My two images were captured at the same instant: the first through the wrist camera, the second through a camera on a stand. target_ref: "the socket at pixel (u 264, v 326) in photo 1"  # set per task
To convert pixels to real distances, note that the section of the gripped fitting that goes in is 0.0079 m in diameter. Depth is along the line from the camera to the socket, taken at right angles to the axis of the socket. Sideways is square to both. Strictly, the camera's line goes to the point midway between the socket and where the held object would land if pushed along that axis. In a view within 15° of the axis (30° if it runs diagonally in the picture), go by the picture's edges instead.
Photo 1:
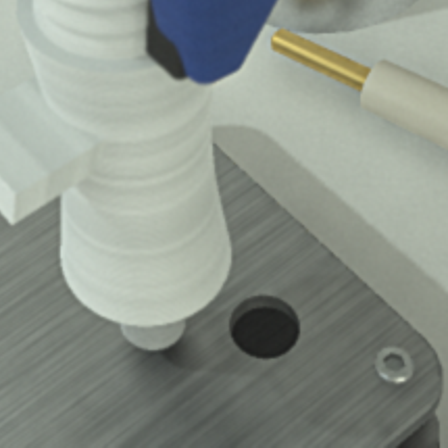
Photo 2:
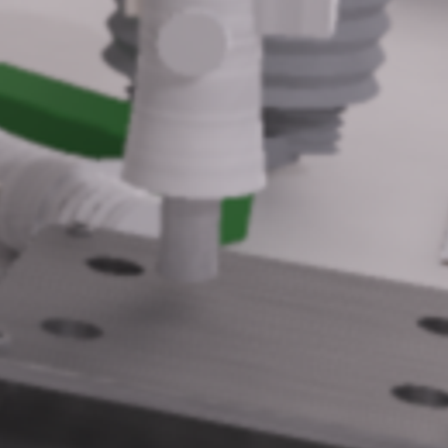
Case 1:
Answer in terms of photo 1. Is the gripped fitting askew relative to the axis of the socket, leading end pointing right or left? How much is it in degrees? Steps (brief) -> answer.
Leading end at (152, 321)
30 mm back along its center line: (134, 155)
If it were straight, that would be at (114, 169)
The difference has a component of 22.5 px right
At about 9.6 px/mm, that's 22.5 / 9.6 = 2.3 mm
Its back end leans asin(2.3 / 30) = 4° that way, so its leading end points left
Final answer: 4° left
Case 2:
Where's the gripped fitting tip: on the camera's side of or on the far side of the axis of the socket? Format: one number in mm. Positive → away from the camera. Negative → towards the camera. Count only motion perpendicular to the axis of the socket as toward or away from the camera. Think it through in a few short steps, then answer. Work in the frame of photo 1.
Photo 1: leading end at (152, 321), socket at (264, 326)
Photo 2: leading end at (186, 274), socket at (114, 266)
Let g be the gap along the axis, d the offset away from photo 1's camera, and s the offset to the right in photo 1
s ≈ -13.0 mm
In photo 1 it looks 1.4 mm out along the axis: 0.5 g + 0.87 d + 0.08 s = 1.4
In photo 2 it looks 0.3 mm out along the axis: 0.96 g - 0.23 d + 0.18 s = 0.3
Solving: g = 3.0 mm, d = 1.1 mm
Final answer: 1.1
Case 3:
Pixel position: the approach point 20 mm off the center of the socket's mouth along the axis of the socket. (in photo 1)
(251, 230)
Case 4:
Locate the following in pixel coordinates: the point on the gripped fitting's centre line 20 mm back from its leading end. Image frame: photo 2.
(194, 137)
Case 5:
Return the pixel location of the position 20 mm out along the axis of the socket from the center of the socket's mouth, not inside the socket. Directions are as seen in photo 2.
(135, 133)
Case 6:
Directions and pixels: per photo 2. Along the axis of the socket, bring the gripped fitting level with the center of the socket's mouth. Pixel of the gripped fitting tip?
(183, 294)
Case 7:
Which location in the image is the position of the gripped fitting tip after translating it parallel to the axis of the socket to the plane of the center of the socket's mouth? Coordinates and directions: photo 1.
(155, 334)
